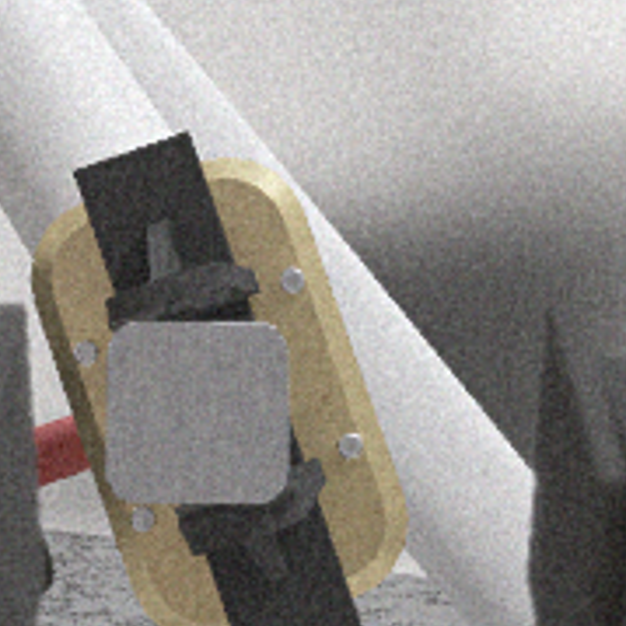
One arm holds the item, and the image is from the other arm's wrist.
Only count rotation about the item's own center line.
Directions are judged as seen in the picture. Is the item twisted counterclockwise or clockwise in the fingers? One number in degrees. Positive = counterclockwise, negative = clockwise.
-20
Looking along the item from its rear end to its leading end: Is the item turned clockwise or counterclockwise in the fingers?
Counterclockwise
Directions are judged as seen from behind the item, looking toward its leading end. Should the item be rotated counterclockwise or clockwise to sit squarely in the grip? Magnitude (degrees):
Clockwise, 20 degrees
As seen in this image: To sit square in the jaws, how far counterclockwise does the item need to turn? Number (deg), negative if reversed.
20
